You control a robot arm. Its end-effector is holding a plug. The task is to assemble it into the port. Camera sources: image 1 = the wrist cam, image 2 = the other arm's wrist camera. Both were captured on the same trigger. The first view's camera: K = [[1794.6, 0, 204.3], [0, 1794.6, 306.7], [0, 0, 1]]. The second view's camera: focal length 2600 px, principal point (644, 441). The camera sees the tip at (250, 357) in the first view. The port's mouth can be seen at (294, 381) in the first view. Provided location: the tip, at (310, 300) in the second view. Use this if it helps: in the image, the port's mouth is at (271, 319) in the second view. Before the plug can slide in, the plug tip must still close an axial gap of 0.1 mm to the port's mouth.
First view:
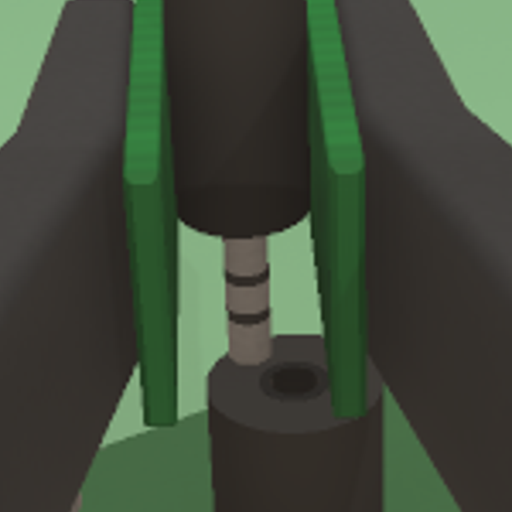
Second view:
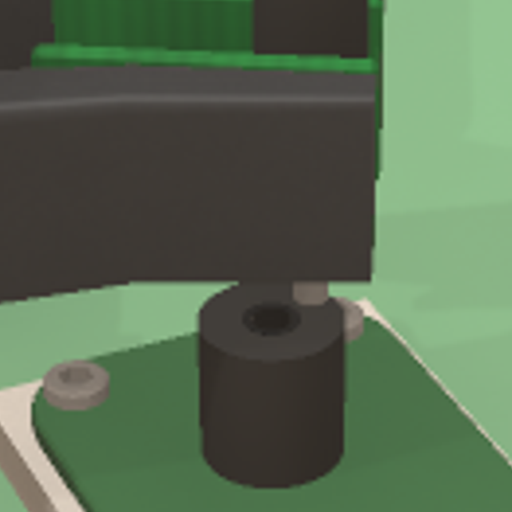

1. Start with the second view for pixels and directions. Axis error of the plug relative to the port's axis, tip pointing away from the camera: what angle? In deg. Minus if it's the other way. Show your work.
If it were straight, the plug would be seen about 57° from end-on
It's seen about 57° from end-on
Its tail end leans 57 - 57 = 0°
Answer: 0
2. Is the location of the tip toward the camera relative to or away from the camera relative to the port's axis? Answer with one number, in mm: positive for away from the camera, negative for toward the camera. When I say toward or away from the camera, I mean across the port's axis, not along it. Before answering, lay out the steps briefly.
The second view: tip at (310, 300), port at (271, 319)
The first view: tip at (250, 357), port at (294, 381)
Let g be the gap along the axis, d the offset away from the second view's camera, and s the offset to the right in the second view
s ≈ 3.7 mm
In the second view it looks 1.8 mm out along the axis: 0.84 g + 0.55 d = 1.8
In the first view it looks -3.5 mm across the axis (right is positive): -0.99 d - 0.1 s = -3.5
Solving: g = 0.1 mm, d = 3.2 mm
Answer: +3.2
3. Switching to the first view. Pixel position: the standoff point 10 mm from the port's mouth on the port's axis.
(291, 272)
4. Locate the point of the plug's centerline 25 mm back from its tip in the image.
(237, 74)
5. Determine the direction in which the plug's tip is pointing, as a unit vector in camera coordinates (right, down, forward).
[0.05, 0.85, 0.52]
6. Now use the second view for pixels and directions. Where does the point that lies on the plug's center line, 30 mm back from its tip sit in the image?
(310, 19)
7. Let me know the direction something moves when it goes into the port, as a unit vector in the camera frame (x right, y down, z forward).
[-0.07, 0.81, 0.58]
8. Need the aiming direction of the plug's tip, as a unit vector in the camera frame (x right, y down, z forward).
[-0.07, 0.81, 0.58]
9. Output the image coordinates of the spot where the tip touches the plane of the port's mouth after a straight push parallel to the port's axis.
(310, 301)
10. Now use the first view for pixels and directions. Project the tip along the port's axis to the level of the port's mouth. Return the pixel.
(250, 359)
